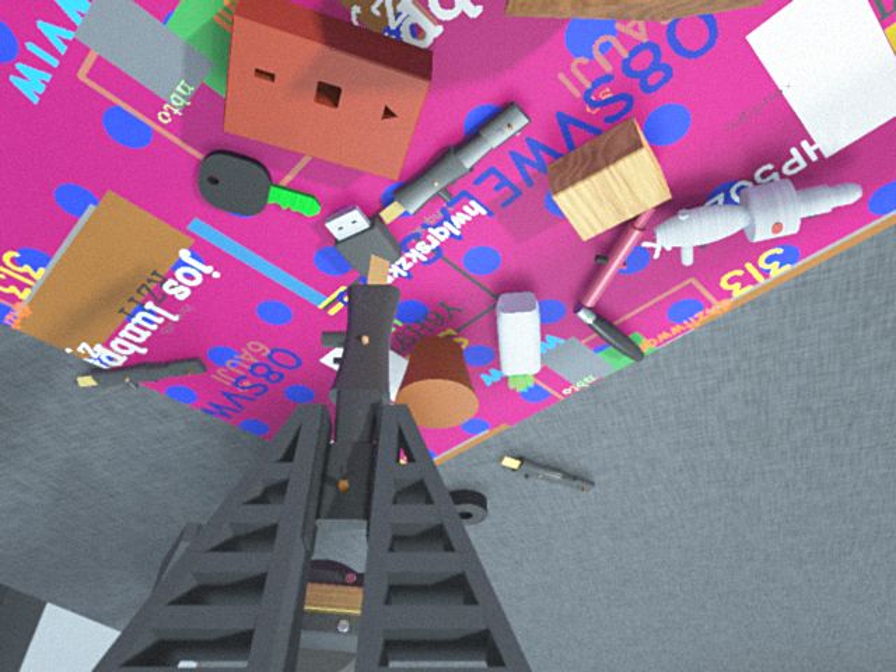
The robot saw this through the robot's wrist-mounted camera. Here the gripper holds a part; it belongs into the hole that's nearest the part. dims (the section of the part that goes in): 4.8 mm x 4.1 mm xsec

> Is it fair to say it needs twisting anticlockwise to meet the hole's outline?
No
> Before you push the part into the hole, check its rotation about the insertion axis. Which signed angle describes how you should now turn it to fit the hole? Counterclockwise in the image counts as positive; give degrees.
-19°
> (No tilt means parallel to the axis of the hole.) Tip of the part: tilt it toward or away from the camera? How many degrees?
Away, 2°
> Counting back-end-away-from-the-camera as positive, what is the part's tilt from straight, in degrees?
2 degrees
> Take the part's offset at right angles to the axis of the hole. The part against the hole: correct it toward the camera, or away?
toward the camera
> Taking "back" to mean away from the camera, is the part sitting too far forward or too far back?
too far back
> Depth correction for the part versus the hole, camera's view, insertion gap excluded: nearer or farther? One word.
nearer
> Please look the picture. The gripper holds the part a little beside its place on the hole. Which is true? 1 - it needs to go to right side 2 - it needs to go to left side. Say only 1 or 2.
2
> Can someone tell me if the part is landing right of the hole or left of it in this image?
It's landing right of it.
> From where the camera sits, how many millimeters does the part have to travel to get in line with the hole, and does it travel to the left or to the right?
2.0 mm, to the left
